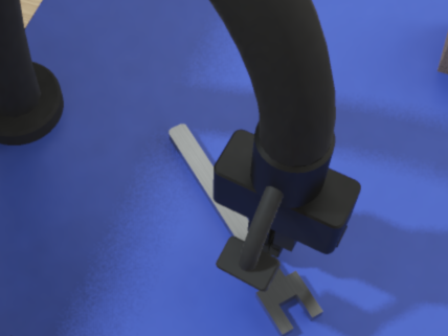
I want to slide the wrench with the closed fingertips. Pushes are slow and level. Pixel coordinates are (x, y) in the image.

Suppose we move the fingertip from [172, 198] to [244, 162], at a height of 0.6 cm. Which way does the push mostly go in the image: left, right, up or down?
right

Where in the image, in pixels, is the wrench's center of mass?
[241, 230]

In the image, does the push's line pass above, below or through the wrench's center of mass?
Above it

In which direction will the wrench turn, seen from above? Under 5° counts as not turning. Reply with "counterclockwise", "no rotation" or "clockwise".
clockwise
